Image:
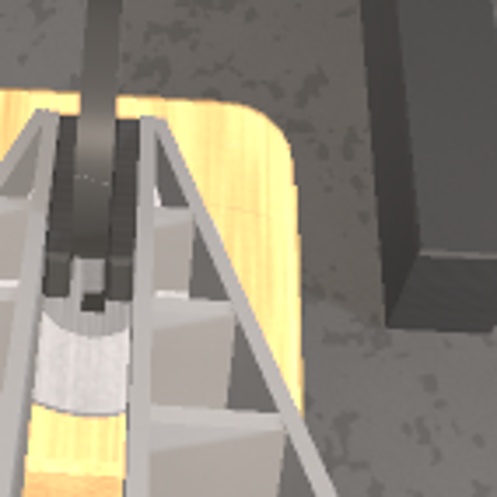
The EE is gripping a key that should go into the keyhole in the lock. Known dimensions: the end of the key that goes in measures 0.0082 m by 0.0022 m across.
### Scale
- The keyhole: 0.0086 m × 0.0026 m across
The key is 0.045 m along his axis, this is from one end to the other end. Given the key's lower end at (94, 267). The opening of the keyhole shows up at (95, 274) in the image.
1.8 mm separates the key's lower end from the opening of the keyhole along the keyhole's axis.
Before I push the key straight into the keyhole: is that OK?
Yes. It's lined up and straight, so guide it straight in.
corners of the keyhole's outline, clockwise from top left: (85, 237), (108, 239), (104, 313), (80, 311)
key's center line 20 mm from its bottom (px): (96, 184)
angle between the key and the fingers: 69.2 degrees
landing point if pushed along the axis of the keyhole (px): (93, 274)
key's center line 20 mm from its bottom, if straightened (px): (96, 184)
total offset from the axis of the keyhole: 0.1 mm
